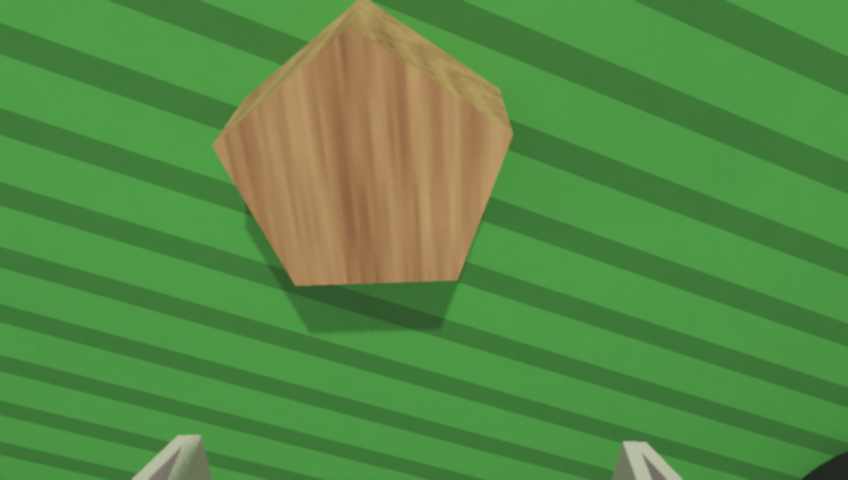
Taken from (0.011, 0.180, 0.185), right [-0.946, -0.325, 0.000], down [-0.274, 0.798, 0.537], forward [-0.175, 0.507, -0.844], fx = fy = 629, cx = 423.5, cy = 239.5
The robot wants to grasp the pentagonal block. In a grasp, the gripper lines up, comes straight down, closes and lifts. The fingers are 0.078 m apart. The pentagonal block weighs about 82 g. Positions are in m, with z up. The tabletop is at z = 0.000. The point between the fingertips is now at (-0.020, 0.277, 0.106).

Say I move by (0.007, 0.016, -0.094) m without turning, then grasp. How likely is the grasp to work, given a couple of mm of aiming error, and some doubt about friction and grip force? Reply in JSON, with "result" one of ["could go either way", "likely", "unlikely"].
{"result": "could go either way"}
